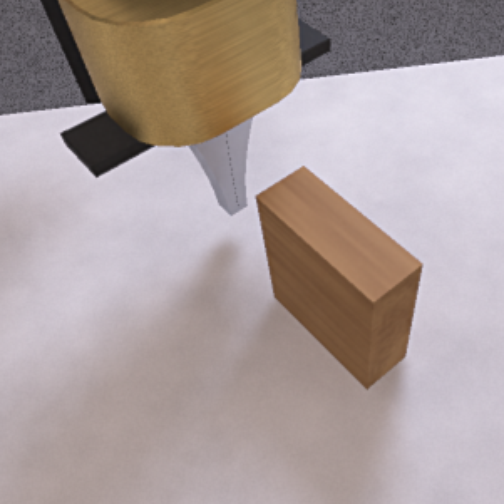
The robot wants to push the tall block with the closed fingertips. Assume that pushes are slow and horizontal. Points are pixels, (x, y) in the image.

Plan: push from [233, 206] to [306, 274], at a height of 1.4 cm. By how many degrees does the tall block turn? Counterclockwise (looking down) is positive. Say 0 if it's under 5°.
0
